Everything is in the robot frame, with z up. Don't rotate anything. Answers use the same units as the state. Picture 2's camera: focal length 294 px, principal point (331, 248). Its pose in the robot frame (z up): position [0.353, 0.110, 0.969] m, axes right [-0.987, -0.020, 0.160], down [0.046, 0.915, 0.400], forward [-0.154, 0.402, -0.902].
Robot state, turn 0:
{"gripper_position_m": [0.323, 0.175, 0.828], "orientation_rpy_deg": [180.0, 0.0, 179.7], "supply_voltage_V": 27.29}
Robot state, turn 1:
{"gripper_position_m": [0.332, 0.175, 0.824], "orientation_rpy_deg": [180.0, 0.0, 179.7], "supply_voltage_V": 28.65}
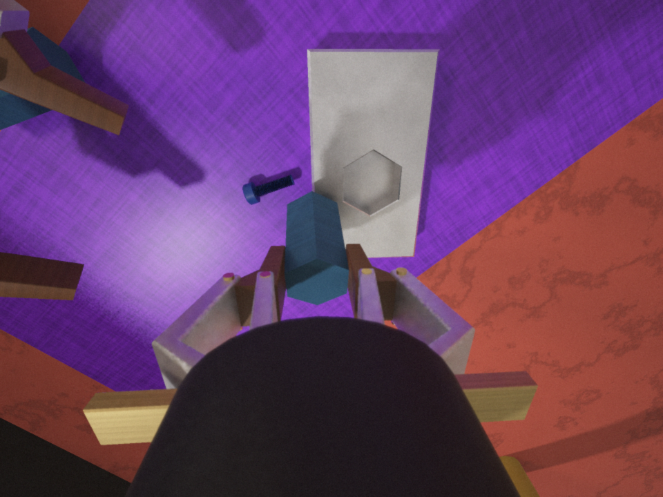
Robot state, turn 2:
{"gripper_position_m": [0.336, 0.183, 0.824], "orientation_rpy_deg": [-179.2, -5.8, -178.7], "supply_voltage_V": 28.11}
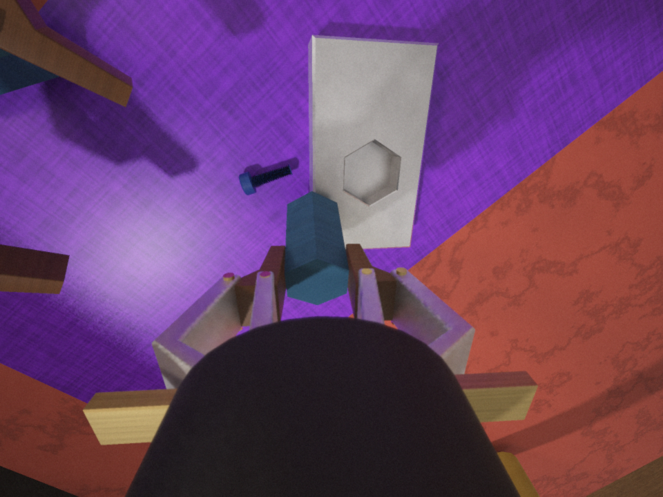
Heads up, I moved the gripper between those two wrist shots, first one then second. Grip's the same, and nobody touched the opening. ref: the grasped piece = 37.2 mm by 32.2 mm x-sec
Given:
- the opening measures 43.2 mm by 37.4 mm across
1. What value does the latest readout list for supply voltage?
28.11 V

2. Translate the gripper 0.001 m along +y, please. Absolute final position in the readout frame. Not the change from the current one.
[0.336, 0.184, 0.824]

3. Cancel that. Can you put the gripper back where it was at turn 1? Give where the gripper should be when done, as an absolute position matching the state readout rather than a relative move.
[0.332, 0.175, 0.824]
